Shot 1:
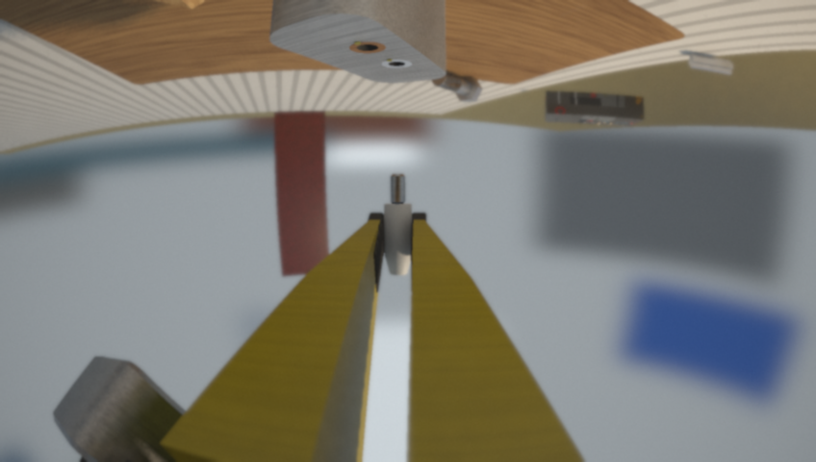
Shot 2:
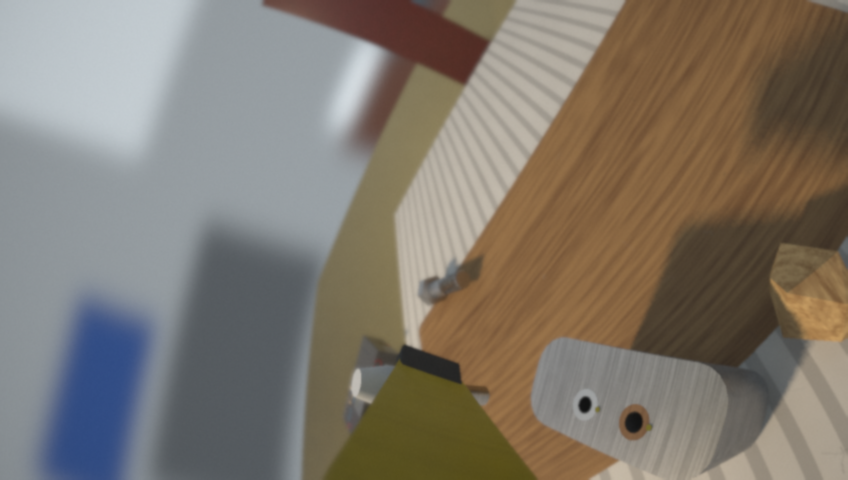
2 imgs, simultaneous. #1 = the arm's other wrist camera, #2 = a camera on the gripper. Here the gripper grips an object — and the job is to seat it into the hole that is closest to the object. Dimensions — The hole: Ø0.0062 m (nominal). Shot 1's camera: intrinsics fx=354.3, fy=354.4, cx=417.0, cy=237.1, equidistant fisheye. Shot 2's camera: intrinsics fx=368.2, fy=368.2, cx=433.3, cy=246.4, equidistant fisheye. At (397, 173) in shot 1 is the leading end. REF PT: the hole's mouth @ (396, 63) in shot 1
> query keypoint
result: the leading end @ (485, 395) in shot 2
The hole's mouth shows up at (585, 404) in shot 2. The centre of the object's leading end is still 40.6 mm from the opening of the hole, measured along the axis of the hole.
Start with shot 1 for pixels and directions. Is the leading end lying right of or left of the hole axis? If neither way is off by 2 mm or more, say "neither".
neither
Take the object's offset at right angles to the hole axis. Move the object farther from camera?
No
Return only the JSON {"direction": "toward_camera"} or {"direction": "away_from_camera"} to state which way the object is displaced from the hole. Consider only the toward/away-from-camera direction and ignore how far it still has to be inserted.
{"direction": "away_from_camera"}
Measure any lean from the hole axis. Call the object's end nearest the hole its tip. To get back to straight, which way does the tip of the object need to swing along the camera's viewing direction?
Toward the camera
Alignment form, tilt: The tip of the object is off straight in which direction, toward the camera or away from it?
The tip is off straight by 3° away from the camera.
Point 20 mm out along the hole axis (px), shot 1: (396, 116)
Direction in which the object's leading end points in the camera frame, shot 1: [0.00, -0.99, -0.15]
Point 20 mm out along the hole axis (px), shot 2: (543, 403)
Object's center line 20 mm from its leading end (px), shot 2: (421, 390)
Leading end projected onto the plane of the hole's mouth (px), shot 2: (581, 401)
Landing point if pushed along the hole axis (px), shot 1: (397, 65)
